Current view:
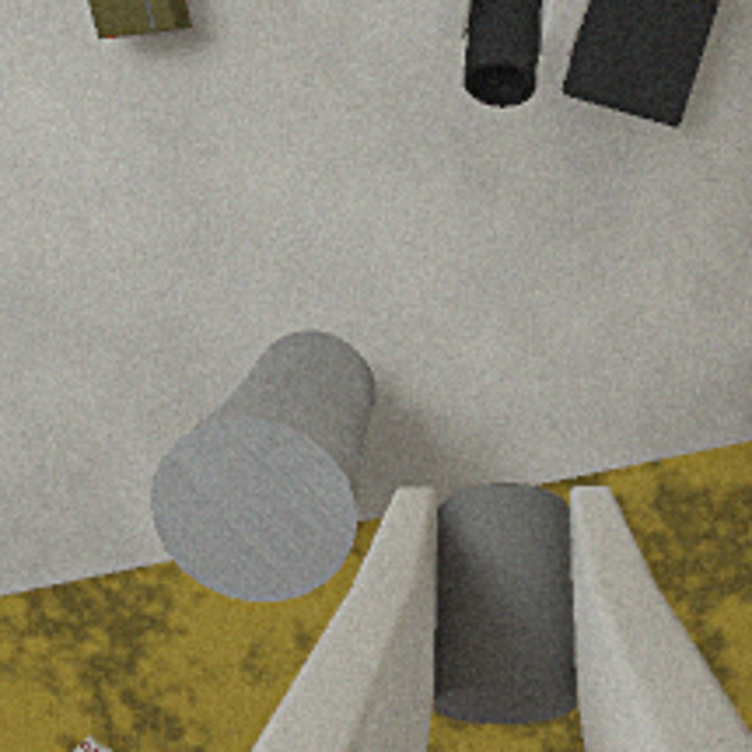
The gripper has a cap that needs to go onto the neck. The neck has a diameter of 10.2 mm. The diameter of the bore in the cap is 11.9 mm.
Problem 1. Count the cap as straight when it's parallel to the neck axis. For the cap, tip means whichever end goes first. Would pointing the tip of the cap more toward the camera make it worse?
No
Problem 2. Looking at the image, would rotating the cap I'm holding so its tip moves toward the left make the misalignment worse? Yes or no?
Yes
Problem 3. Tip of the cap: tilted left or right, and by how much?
Left by 4°
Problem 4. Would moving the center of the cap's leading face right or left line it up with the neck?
Left
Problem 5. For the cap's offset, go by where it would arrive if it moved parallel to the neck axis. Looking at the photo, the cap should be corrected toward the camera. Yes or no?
No
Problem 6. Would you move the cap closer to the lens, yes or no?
No
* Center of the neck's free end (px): (499, 84)
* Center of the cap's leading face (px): (503, 512)
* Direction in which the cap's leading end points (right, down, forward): [-0.01, -0.89, 0.45]
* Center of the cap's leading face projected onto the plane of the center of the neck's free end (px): (531, 81)
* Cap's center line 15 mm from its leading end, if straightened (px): (495, 635)
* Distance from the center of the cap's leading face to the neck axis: 4.6 mm
